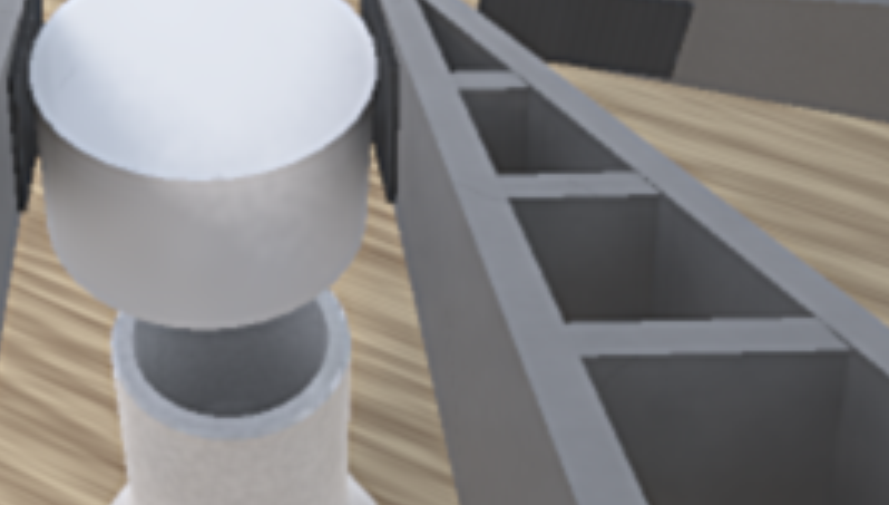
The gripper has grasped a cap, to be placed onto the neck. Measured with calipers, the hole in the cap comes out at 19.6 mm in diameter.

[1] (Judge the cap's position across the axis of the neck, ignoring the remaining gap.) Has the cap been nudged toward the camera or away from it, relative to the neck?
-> Away from it
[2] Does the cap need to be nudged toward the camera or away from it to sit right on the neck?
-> Toward it
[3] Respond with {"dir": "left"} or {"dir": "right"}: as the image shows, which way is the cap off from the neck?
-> {"dir": "left"}
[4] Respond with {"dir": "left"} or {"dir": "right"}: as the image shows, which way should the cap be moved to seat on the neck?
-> {"dir": "right"}
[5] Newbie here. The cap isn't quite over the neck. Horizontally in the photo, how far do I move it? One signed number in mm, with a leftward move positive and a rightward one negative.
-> -1.2 mm
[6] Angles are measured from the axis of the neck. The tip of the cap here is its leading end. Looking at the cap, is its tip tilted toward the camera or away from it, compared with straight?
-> toward
